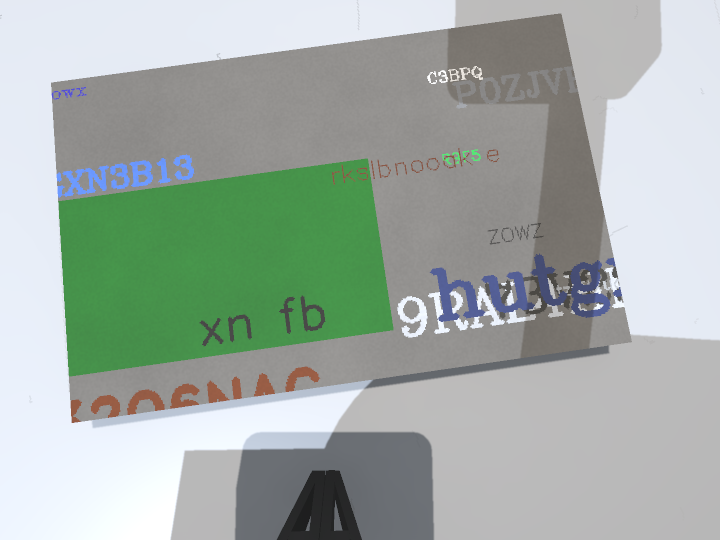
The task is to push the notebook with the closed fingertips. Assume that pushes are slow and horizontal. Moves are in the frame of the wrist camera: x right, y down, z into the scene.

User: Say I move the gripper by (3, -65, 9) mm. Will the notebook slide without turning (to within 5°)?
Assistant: Yes.
